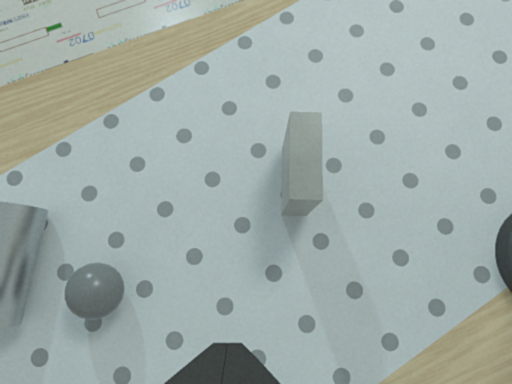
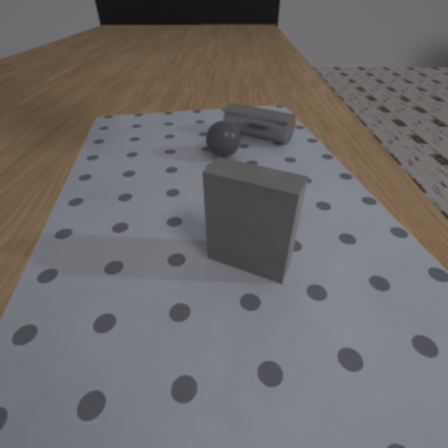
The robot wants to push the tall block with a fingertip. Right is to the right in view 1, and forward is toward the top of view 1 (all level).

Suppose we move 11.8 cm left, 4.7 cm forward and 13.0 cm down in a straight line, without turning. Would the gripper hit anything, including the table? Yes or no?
No
